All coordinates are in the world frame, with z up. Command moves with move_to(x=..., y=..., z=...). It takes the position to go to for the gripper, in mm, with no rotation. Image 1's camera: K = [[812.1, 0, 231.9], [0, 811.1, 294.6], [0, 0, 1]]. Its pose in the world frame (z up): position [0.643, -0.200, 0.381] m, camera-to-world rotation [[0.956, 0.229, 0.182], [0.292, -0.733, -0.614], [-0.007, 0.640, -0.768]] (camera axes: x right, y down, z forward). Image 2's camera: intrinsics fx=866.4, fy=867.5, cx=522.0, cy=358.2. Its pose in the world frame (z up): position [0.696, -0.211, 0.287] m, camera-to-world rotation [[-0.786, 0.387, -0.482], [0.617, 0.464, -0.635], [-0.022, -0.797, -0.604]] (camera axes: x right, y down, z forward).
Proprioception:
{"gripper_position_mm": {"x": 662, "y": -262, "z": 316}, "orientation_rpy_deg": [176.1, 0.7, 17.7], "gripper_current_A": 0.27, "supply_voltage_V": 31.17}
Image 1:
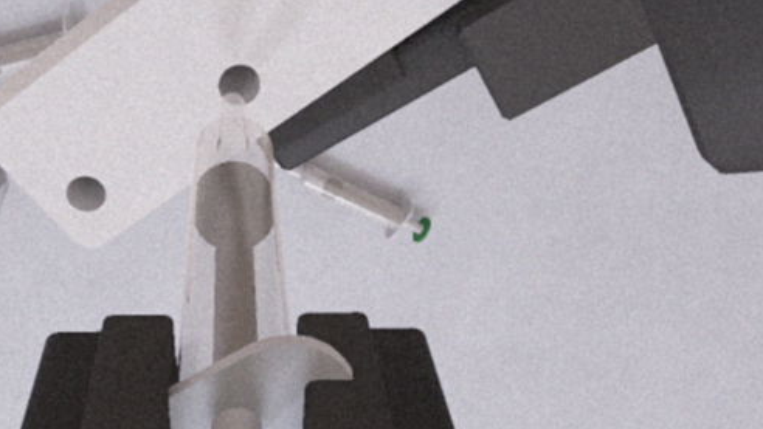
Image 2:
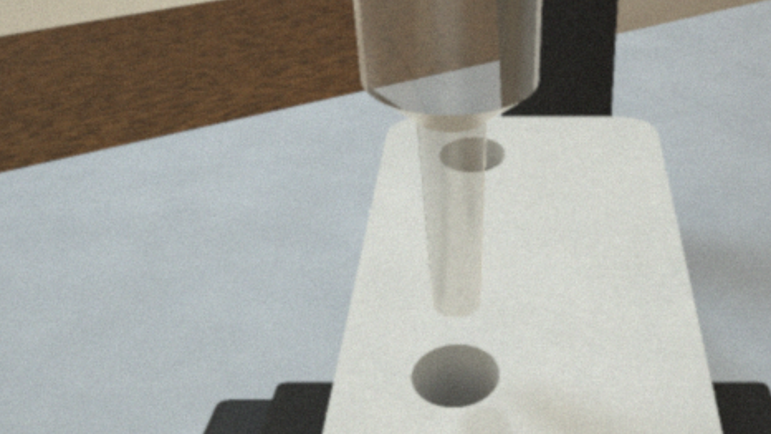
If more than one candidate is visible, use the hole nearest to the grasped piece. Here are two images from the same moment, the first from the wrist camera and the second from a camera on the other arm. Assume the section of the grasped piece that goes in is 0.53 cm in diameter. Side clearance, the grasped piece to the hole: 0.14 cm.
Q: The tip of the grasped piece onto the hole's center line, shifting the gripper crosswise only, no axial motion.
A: move_to(x=664, y=-261, z=316)

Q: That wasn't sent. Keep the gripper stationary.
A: move_to(x=662, y=-262, z=316)
